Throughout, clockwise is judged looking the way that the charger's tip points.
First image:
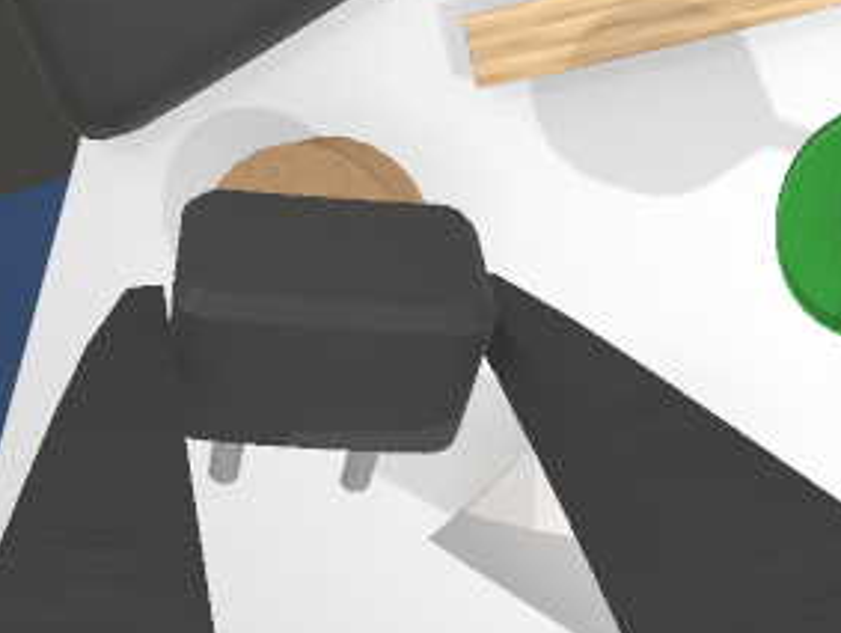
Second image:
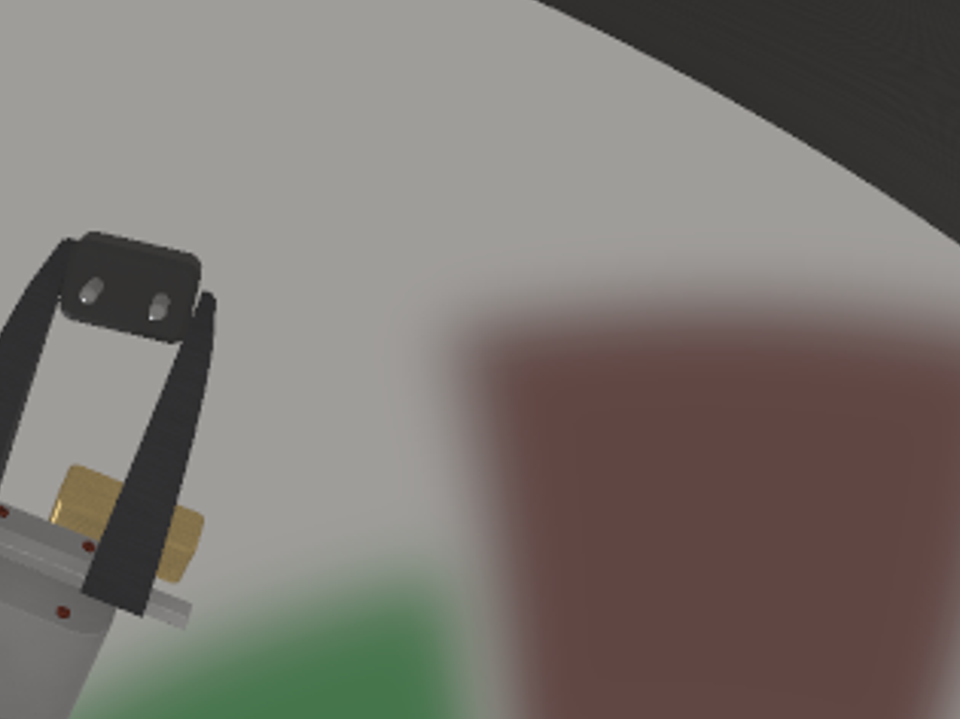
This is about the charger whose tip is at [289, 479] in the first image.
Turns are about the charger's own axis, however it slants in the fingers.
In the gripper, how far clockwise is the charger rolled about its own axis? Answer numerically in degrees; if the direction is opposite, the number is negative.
+8

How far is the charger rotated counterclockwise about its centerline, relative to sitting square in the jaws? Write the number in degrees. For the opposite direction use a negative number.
-8
